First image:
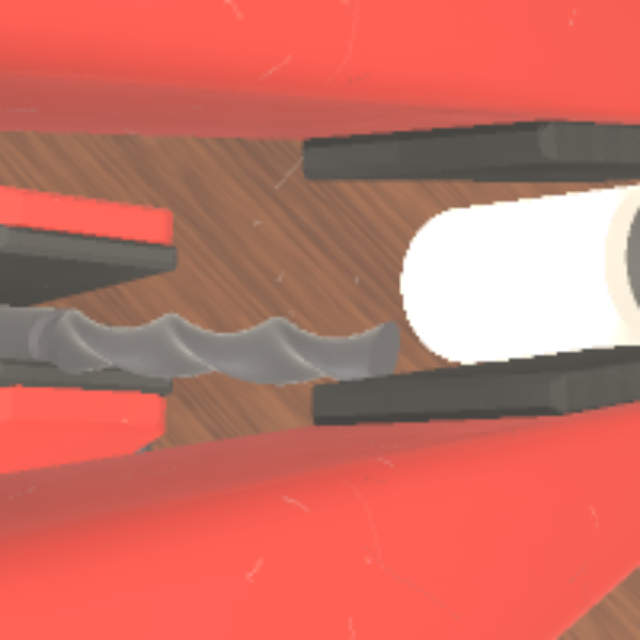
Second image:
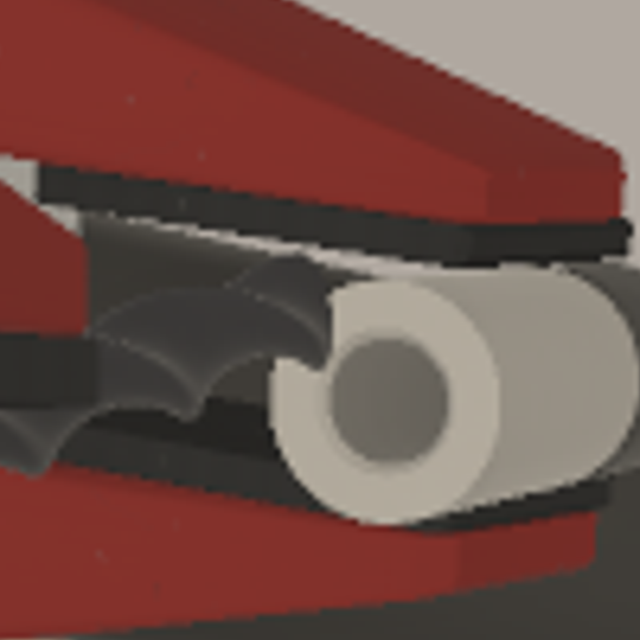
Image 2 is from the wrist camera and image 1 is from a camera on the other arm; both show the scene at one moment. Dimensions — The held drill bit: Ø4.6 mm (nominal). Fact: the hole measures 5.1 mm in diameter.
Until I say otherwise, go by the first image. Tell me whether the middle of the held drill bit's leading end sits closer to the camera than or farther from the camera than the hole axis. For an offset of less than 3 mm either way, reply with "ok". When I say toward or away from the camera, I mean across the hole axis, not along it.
ok

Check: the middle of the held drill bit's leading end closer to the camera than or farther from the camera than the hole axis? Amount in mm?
0.4 mm closer

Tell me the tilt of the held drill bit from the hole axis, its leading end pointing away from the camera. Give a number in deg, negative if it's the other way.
-1

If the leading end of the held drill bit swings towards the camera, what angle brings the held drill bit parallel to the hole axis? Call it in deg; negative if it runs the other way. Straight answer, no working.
-1

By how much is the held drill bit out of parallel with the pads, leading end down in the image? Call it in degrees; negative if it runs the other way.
10

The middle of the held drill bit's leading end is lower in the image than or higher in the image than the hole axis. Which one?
Lower

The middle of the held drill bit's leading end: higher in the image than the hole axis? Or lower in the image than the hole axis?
Lower
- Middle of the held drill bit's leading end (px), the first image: (384, 355)
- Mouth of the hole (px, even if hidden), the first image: (468, 285)
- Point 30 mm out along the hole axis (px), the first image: (164, 318)
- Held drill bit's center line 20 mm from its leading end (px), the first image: (190, 346)
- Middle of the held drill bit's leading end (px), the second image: (306, 310)
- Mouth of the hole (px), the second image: (384, 402)
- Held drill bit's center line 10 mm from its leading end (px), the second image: (194, 348)
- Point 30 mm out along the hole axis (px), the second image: (21, 460)
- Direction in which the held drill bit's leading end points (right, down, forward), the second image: [0.19, -0.15, 0.97]
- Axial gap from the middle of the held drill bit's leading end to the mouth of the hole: 7.7 mm
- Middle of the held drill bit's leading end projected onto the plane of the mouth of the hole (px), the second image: (386, 302)
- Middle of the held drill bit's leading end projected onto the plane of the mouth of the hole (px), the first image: (468, 348)

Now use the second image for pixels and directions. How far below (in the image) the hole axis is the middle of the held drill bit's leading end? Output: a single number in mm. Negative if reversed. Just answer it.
-3.9
